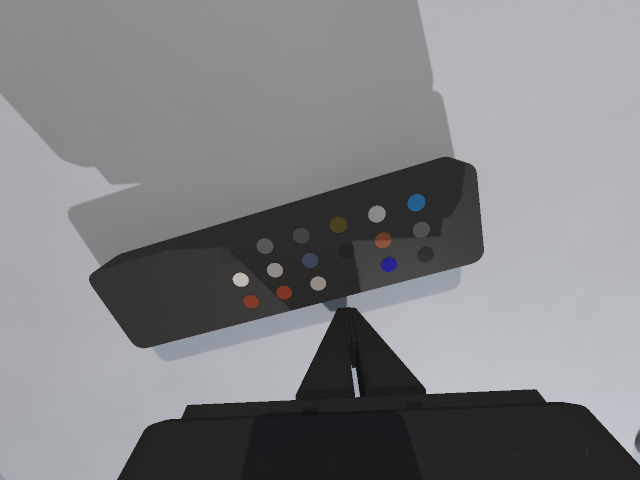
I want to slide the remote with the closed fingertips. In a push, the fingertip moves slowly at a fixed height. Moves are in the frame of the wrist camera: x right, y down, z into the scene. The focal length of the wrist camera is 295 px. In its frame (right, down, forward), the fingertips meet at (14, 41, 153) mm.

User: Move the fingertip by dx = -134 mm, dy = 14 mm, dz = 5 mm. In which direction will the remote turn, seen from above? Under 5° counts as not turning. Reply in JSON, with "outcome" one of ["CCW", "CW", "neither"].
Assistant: {"outcome": "neither"}

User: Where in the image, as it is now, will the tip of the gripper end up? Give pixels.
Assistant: (95, 344)
